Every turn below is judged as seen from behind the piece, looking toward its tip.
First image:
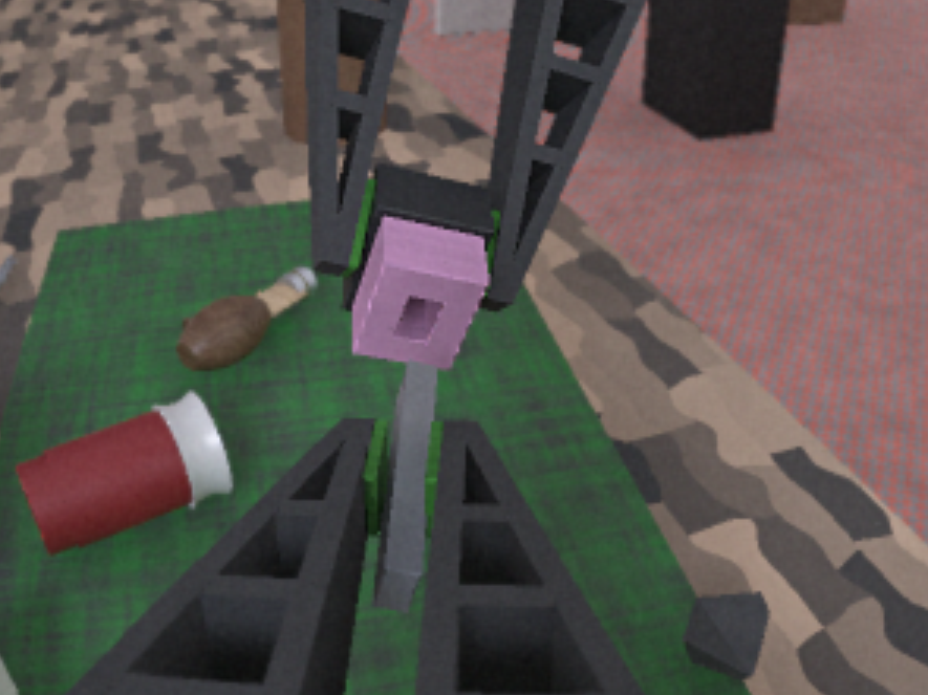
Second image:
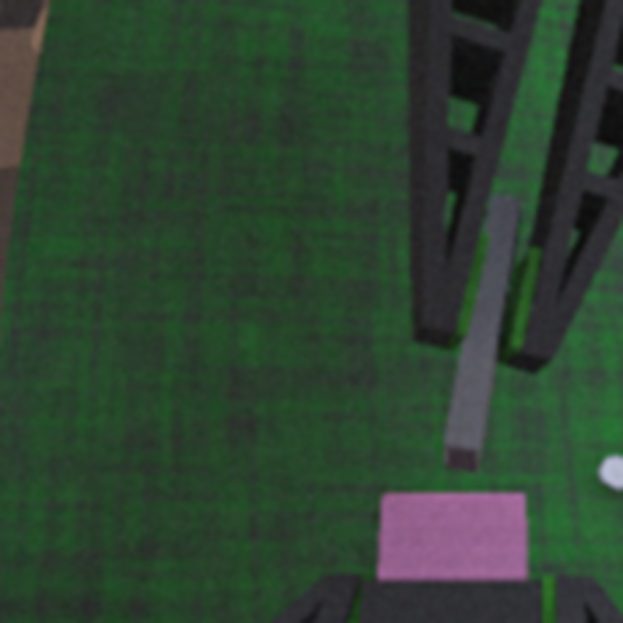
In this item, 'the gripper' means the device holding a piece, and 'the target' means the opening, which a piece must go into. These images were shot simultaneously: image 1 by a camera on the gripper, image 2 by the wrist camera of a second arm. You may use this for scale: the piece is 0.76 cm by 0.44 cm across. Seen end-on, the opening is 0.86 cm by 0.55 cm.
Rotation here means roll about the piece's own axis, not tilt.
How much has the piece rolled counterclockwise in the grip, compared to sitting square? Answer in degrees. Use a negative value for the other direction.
-15

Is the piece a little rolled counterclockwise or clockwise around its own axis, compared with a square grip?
Clockwise
